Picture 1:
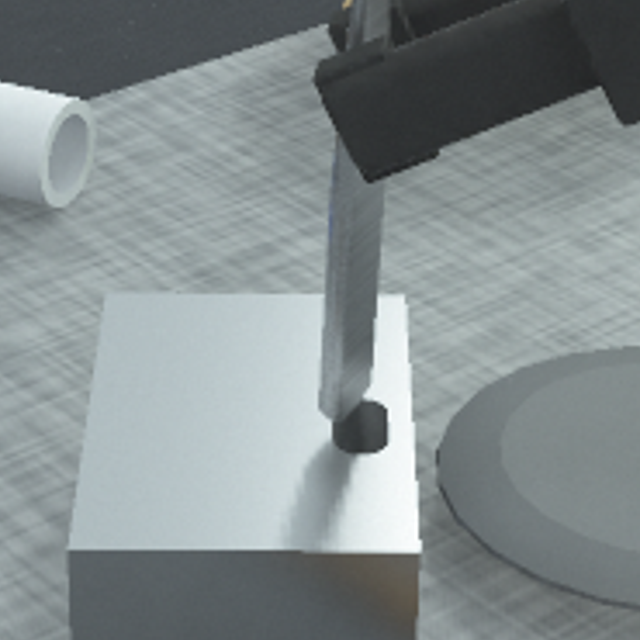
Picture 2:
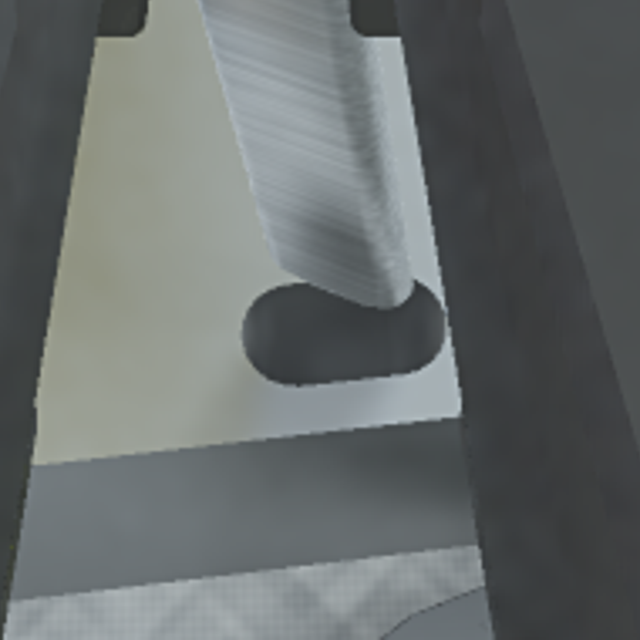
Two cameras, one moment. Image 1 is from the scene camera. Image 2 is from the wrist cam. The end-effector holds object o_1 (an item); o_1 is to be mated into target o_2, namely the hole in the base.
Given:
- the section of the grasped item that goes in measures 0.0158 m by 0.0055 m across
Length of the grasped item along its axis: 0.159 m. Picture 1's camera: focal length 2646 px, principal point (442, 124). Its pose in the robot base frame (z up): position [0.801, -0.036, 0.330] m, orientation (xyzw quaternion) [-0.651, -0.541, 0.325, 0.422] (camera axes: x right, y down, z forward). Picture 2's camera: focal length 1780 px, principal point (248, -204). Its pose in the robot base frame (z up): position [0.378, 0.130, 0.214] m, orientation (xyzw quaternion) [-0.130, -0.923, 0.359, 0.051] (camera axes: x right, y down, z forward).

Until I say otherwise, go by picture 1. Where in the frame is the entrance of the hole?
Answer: (360, 426)
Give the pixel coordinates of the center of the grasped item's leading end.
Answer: (344, 409)
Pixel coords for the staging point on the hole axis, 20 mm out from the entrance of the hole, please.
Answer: (362, 342)
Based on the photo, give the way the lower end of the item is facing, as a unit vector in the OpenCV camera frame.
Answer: [-0.07, 0.83, 0.55]
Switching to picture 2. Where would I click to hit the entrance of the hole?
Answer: (344, 328)
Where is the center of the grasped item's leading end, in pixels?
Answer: (344, 281)
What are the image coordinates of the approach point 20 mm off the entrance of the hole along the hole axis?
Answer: (352, 234)
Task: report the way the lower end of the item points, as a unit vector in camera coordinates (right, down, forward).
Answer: [0.14, 0.64, 0.76]
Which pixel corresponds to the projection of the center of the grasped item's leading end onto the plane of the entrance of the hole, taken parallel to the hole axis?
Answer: (342, 298)
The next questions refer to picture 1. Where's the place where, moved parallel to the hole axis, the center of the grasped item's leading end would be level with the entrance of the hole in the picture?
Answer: (343, 425)
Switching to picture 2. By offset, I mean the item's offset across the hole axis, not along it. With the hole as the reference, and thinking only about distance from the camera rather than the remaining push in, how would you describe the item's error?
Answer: Further from the camera than the target
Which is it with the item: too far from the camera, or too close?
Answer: Too far from the camera, 3 mm.
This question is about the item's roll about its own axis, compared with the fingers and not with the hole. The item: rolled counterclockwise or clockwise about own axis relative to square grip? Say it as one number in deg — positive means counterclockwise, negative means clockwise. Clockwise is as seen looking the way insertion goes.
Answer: -26
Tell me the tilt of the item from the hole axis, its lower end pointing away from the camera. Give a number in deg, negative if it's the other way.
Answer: 4
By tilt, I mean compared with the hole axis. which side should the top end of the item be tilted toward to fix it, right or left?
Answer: right
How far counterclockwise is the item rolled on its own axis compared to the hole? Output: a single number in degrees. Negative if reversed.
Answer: -33
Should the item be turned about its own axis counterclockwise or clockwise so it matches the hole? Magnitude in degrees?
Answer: 33° counterclockwise
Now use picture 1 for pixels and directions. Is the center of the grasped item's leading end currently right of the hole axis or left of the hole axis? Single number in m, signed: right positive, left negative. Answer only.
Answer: -0.003
